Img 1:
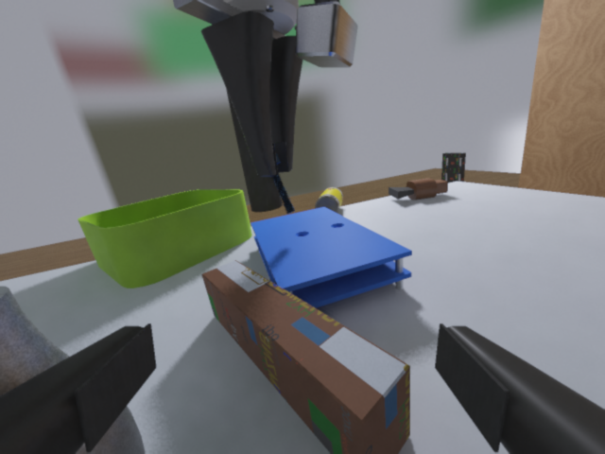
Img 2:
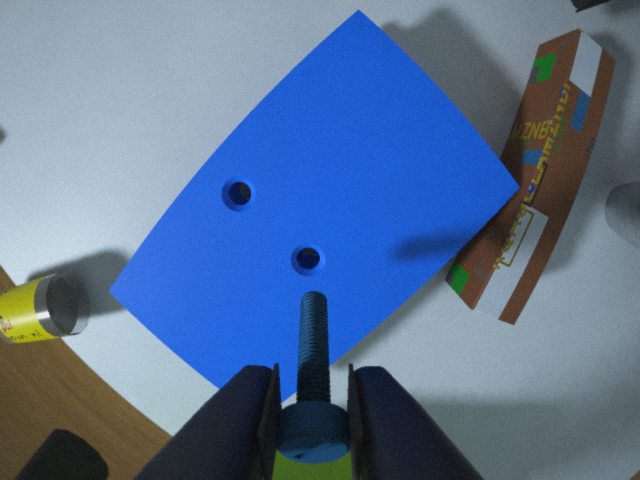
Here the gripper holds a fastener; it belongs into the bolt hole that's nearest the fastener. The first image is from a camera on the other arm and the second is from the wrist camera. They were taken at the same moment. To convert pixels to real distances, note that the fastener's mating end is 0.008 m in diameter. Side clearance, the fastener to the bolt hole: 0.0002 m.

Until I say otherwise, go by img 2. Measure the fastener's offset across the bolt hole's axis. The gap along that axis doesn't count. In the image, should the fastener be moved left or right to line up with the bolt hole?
Left

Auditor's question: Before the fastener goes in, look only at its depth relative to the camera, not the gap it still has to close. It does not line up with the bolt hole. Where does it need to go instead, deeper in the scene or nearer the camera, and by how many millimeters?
Nearer the camera, 6.0 mm

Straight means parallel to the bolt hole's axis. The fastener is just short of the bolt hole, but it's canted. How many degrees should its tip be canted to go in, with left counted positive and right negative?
-2°

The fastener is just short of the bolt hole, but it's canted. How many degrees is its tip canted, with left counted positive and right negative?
+2°

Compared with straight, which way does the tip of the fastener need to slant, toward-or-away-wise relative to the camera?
Away from the camera

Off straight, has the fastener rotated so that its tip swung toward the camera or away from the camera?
Toward the camera

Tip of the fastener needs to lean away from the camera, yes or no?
Yes
